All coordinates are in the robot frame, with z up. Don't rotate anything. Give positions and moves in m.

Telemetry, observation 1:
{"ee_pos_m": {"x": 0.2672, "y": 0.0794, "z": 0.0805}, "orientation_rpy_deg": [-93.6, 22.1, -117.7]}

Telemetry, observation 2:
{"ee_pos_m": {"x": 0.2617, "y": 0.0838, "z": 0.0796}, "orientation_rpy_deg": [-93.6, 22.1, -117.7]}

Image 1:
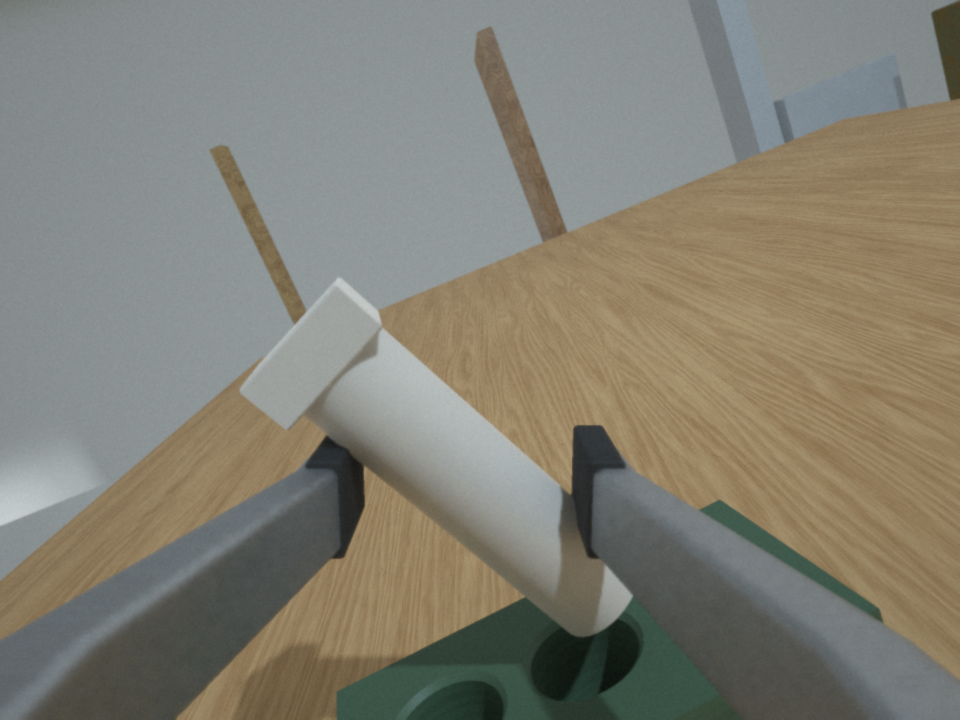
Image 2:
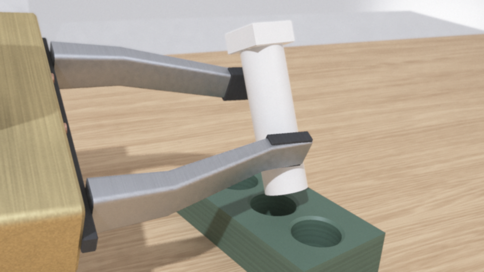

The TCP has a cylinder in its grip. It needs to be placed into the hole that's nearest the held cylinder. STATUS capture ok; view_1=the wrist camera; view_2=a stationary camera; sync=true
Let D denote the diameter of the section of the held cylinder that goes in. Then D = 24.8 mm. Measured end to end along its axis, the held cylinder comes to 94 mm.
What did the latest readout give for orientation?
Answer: [-93.6, 22.1, -117.7]
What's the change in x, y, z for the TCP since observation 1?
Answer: {"x": -0.0055, "y": 0.0044, "z": -0.0009}
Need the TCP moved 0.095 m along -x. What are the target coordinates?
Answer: {"x": 0.1667, "y": 0.0838, "z": 0.0796}
